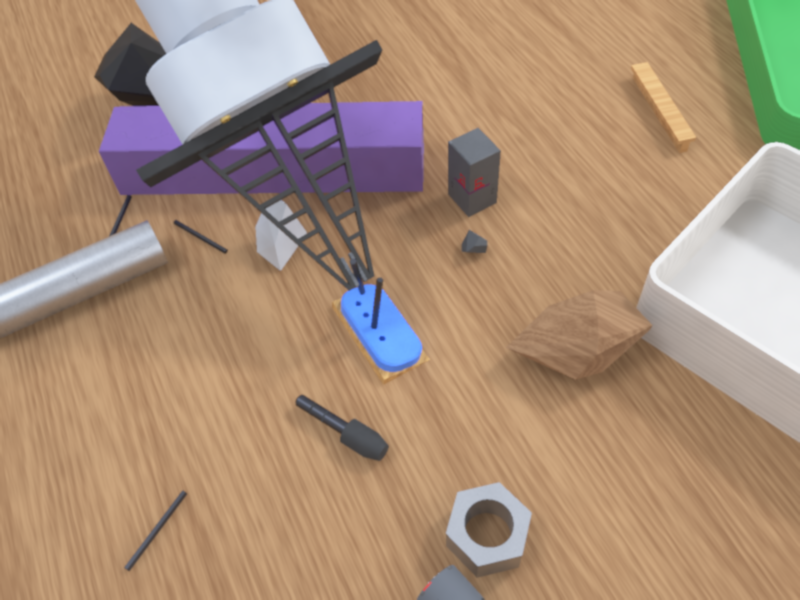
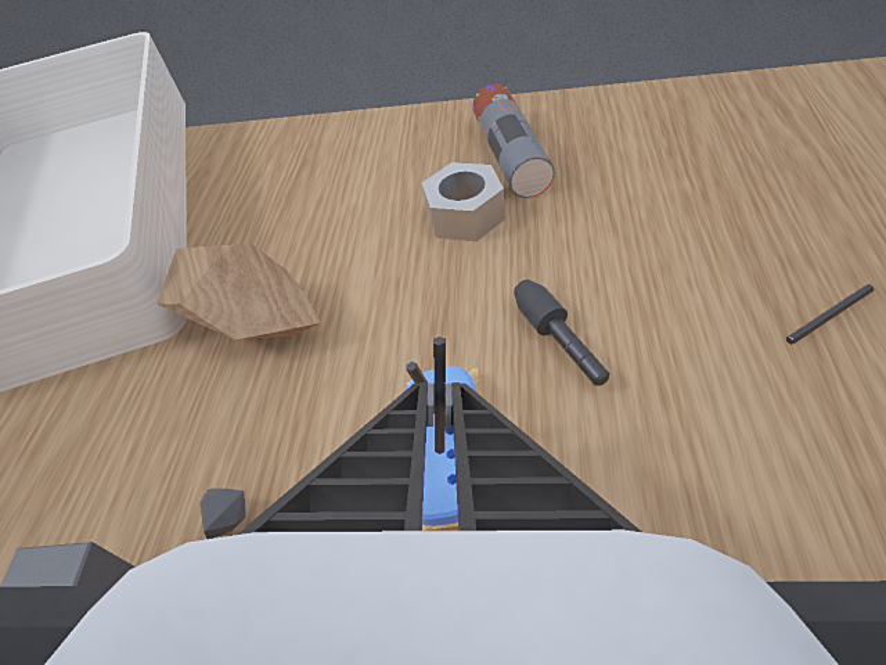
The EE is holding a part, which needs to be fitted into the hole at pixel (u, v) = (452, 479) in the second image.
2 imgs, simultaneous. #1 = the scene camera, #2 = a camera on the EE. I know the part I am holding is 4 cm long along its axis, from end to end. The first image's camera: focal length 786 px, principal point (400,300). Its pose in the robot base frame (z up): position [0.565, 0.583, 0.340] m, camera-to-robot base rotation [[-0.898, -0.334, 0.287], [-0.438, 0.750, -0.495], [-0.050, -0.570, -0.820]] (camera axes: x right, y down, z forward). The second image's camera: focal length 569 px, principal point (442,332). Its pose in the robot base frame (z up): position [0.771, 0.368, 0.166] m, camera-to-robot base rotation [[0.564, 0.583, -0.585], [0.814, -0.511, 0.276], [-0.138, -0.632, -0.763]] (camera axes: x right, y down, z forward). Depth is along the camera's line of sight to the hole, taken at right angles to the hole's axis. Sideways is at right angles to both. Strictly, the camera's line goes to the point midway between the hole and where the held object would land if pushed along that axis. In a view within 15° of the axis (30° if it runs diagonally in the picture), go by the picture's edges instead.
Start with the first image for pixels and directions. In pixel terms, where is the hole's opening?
(358,303)
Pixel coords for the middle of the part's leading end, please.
(362,292)
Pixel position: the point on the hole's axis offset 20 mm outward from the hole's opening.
(360,277)
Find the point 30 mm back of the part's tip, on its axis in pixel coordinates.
(355,269)
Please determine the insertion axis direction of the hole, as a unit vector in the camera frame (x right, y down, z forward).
[-0.10, 0.64, 0.76]
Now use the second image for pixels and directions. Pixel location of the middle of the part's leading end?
(439,450)
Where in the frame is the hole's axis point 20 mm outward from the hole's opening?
(430,448)
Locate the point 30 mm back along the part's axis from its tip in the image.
(439,370)
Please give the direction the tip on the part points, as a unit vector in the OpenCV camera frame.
[0.00, 0.79, 0.61]
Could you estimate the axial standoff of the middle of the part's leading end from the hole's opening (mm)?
13 mm
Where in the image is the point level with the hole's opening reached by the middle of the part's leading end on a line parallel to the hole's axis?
(453,469)
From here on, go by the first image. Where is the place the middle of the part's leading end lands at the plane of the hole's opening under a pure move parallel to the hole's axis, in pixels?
(360,308)
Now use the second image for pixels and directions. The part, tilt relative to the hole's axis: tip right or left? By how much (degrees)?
left, 22°
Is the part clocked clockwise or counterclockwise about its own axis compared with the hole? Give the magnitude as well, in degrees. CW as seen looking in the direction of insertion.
Unclear from this view: somewhere between 10° clockwise and 23° counterclockwise. I'd look again from closer, or from another side.
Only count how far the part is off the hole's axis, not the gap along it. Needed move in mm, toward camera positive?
3 mm
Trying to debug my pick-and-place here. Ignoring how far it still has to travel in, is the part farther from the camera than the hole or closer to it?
Farther
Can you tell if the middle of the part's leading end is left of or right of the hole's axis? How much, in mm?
right, 2 mm
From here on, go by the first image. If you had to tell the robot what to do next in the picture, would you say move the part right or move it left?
I'd say move it left.
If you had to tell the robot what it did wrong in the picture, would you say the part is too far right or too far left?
I'd say it's too far right.
